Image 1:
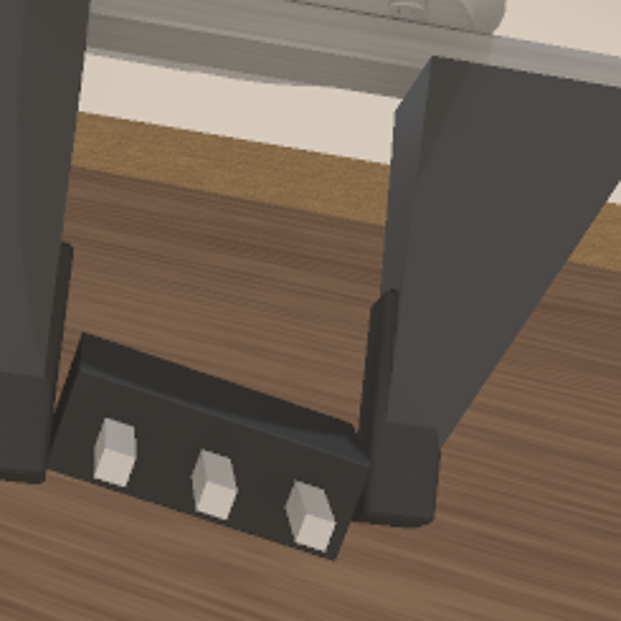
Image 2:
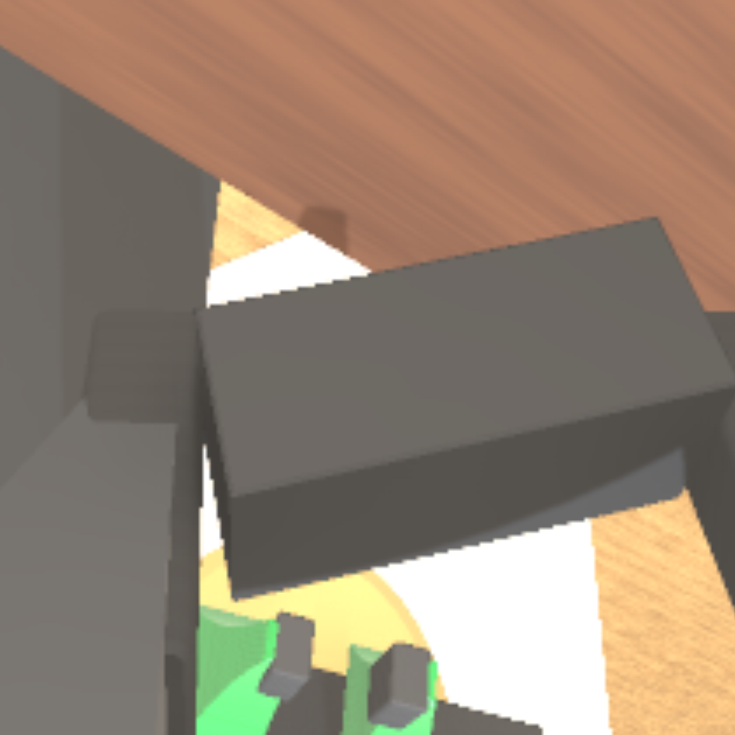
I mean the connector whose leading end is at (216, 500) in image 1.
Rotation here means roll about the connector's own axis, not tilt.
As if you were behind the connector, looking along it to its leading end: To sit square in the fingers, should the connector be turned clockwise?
yes
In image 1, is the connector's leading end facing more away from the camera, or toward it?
toward
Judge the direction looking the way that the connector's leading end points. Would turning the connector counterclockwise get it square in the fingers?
no
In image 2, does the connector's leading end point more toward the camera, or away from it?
away
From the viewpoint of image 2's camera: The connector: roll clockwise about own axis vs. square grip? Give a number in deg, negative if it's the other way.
-12
